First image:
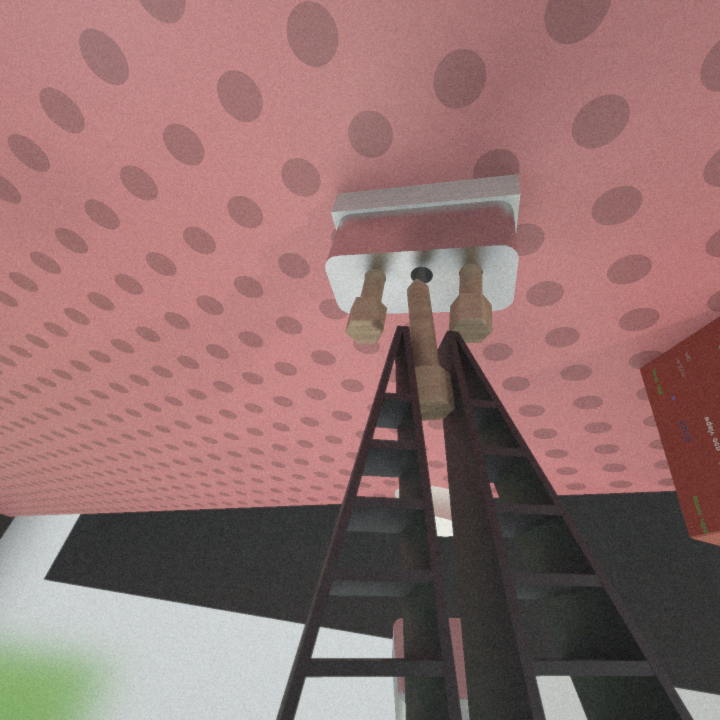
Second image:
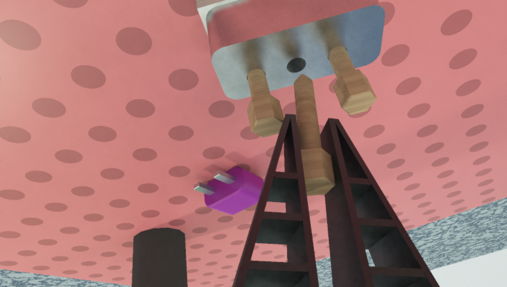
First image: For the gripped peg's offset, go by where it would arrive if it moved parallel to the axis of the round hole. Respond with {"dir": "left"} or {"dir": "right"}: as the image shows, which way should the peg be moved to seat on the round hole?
{"dir": "right"}

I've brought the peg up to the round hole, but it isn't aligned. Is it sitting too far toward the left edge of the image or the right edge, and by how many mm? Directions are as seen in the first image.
The left edge, 1.5 mm

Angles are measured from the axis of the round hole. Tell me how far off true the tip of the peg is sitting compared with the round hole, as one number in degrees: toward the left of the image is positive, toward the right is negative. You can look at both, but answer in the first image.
9°

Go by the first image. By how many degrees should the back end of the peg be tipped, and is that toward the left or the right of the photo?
9°, toward the left.

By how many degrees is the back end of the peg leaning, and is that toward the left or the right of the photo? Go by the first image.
9°, toward the right.

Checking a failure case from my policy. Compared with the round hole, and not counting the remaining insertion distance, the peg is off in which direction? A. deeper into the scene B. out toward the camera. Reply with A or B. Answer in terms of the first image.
B

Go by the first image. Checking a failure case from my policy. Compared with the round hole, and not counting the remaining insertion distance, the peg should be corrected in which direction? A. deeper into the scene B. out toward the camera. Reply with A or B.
A

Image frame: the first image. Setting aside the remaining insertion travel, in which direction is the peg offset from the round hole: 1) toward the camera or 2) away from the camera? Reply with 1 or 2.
1
